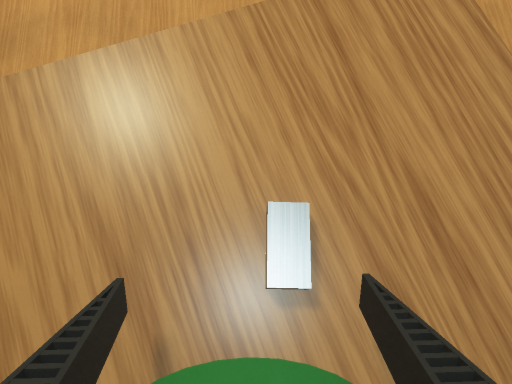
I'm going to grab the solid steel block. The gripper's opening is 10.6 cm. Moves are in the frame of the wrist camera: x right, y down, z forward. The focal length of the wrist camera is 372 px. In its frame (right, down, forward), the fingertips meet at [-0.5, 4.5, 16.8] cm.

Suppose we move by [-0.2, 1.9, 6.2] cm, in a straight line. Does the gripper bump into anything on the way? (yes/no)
yes

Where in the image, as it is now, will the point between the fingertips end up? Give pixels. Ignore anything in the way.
[244, 296]

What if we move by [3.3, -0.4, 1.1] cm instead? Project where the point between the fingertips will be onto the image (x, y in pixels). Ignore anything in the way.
[314, 277]

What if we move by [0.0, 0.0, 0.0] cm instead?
[244, 292]

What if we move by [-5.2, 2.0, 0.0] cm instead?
[128, 338]

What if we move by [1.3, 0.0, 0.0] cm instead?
[272, 292]

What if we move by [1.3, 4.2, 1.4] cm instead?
[271, 371]
